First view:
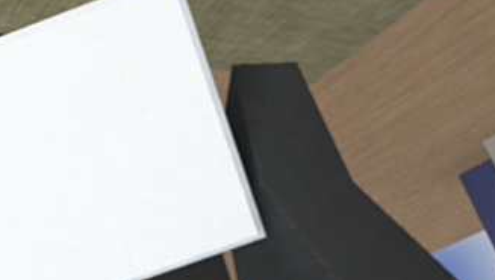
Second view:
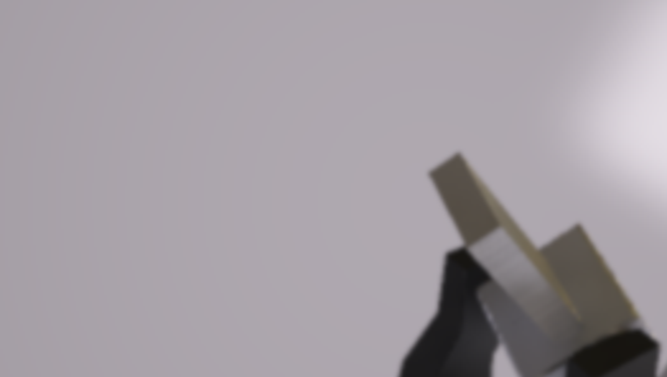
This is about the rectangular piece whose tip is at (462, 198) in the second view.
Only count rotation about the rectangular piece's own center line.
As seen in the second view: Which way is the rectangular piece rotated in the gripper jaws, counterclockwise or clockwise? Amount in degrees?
clockwise, 18°
